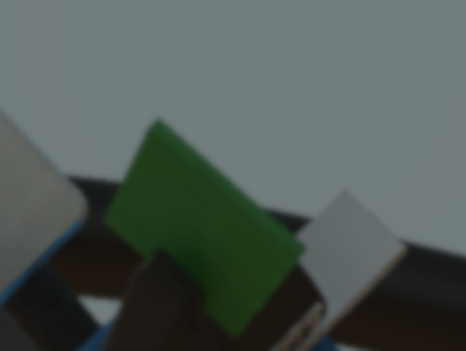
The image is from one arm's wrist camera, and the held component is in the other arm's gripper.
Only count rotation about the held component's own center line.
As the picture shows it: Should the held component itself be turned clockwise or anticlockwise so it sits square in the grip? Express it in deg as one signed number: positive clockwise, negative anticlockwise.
+4.7
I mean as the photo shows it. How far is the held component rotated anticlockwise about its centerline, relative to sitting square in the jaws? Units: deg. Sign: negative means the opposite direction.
+4.7
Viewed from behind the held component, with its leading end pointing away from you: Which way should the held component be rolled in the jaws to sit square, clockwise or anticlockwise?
Anticlockwise
